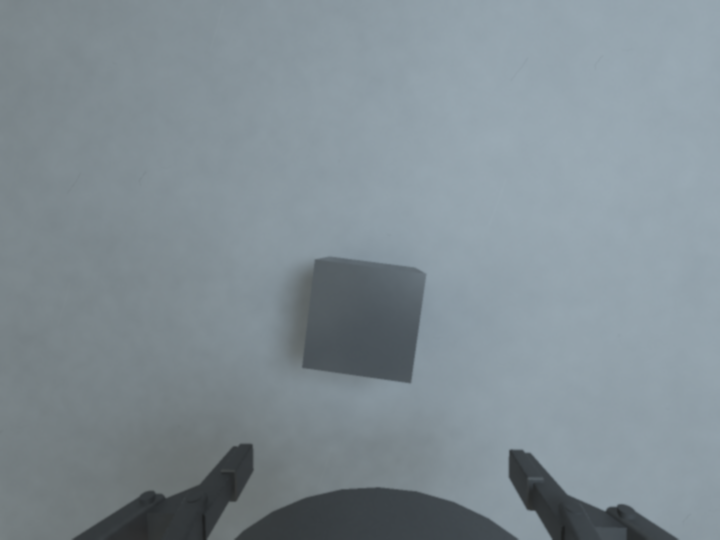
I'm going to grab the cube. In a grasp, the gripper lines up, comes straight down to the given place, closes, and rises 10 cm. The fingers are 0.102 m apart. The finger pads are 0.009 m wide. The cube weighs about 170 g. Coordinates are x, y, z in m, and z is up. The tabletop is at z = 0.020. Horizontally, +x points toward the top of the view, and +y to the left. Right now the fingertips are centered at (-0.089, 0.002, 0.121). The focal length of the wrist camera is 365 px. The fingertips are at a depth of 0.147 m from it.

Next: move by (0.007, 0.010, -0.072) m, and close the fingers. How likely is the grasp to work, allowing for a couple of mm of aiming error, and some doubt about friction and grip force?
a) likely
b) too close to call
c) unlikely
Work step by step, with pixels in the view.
Open fingertips: (277, 377) and (447, 379)
Their height above the table: 0.029 m
Way in: clear.
Between the pads: nothing. They close 0.004 m to the side of it.
Answer: c
